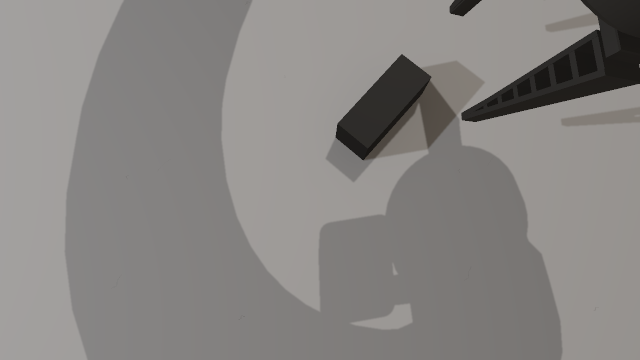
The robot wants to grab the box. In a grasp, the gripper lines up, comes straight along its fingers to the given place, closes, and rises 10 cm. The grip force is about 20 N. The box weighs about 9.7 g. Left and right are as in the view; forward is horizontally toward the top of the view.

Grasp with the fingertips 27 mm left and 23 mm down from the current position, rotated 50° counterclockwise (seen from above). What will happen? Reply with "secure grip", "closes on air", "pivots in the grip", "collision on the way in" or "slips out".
secure grip
